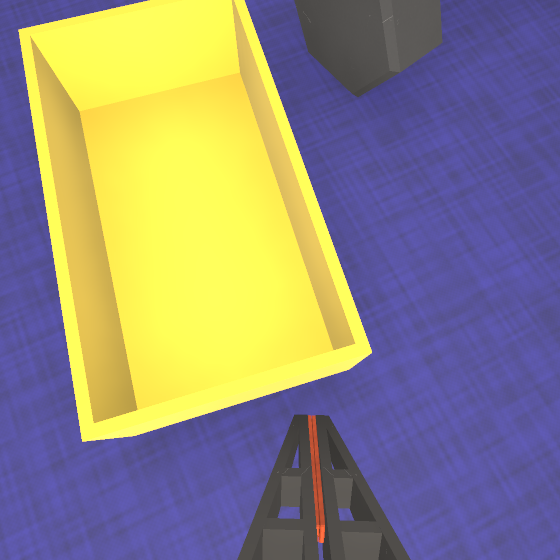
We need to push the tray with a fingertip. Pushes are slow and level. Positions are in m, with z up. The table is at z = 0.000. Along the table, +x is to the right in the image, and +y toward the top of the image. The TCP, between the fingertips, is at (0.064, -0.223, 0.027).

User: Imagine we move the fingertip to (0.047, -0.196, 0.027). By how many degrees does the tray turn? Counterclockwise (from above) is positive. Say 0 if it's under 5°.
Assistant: 0

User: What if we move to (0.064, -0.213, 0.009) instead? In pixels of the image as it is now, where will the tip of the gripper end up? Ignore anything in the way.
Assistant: (307, 394)
